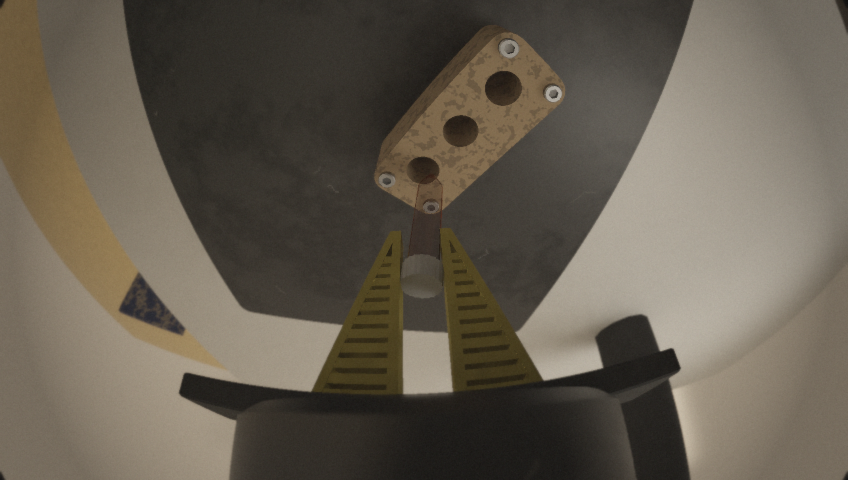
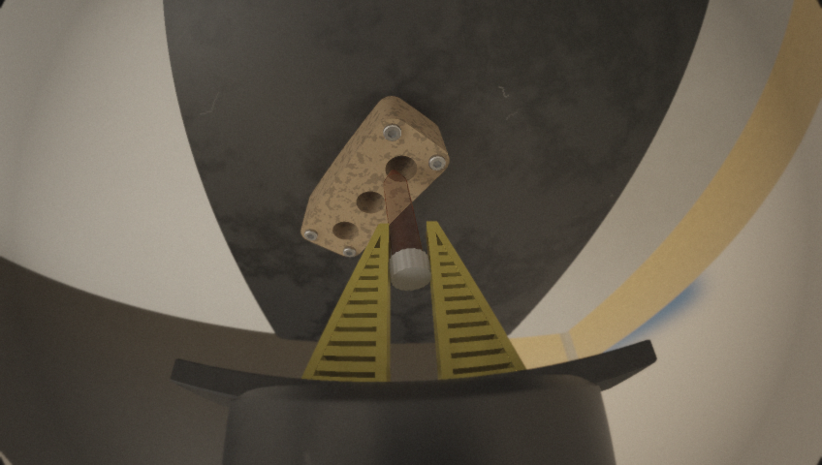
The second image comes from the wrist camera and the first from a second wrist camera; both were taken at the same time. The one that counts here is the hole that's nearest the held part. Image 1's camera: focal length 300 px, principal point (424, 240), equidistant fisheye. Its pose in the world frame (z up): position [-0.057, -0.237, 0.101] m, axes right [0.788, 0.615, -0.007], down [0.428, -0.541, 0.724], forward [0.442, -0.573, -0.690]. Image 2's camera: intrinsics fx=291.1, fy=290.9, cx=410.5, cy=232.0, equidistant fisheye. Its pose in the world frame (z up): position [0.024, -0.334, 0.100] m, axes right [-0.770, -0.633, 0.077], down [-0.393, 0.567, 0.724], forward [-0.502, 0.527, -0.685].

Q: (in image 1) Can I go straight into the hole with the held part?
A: Not yet. Tilt the held part's tail end 4° right, pivoting on its tip. Move the held part 3.2 mm left. Then push it straight in.
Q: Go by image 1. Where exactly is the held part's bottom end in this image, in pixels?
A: (431, 175)
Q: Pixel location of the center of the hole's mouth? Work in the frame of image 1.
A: (422, 170)
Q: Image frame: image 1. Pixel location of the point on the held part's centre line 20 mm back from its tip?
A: (428, 210)
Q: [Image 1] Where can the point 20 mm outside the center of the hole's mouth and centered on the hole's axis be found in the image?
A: (422, 204)
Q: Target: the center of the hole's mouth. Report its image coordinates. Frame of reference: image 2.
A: (401, 169)
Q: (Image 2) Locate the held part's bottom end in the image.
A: (393, 171)
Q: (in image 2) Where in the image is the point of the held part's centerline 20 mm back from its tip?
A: (399, 206)
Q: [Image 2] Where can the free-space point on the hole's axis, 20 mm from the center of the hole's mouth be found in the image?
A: (404, 202)
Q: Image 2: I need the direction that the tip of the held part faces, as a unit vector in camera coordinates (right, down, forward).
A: [-0.14, -0.72, 0.68]
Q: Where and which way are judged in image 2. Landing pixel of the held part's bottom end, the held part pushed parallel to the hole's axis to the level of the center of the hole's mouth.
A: (393, 168)
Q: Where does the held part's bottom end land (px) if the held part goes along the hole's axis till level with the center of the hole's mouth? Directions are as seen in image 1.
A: (431, 172)
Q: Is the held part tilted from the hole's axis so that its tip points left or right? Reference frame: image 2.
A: Left
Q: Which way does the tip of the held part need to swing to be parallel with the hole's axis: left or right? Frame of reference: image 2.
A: Right
